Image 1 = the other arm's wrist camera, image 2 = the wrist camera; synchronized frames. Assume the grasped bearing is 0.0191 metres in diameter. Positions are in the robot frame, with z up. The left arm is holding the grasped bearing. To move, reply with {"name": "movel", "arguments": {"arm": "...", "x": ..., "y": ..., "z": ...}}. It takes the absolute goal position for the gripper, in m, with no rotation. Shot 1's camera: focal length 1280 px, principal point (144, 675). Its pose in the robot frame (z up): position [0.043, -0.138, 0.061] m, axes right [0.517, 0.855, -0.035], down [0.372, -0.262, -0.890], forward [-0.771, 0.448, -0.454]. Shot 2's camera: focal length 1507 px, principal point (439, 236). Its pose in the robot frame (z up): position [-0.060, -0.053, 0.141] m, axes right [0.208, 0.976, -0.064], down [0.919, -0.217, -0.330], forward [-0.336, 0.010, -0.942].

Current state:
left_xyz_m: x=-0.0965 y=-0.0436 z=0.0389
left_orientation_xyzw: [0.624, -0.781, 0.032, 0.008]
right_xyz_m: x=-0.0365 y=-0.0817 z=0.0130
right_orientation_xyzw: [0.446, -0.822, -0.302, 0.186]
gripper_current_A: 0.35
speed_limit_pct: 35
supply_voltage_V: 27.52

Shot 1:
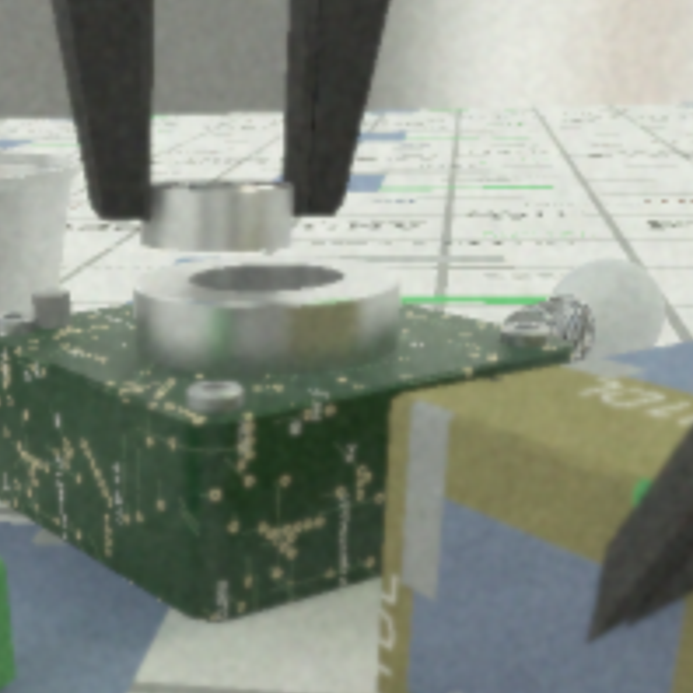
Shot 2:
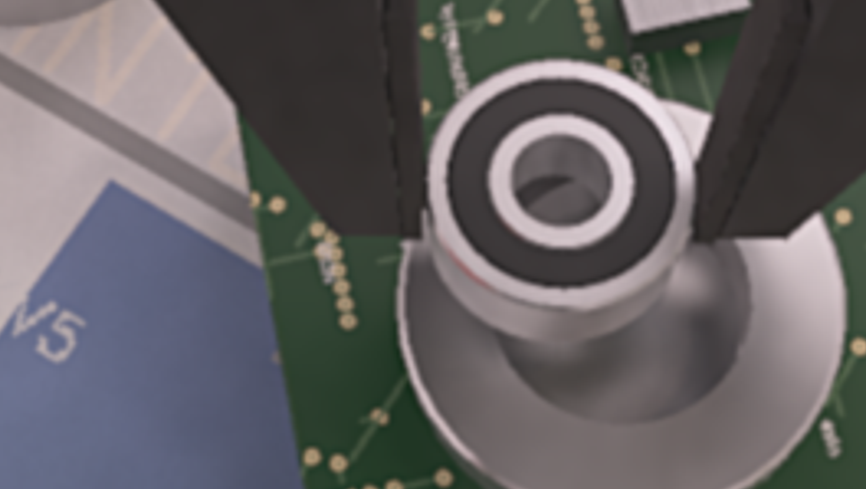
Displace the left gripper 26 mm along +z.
{"name": "movel", "arguments": {"arm": "left", "x": -0.0965, "y": -0.0436, "z": 0.0649}}
